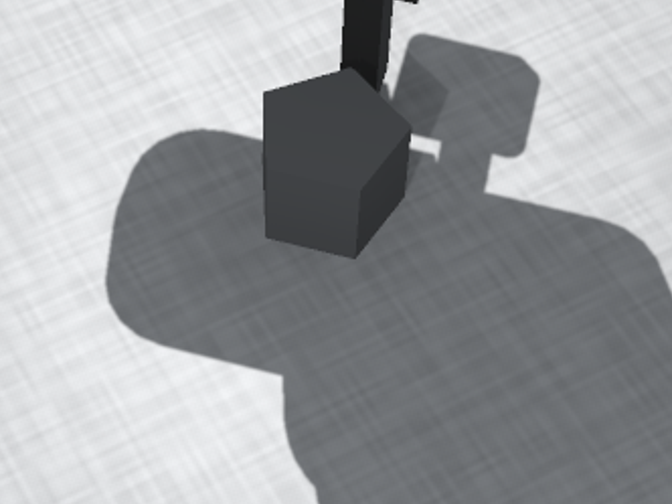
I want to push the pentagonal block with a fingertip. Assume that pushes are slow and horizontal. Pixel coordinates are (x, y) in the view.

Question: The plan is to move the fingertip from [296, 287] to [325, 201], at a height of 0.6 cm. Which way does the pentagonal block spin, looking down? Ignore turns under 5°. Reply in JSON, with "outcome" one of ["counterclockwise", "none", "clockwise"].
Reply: {"outcome": "none"}
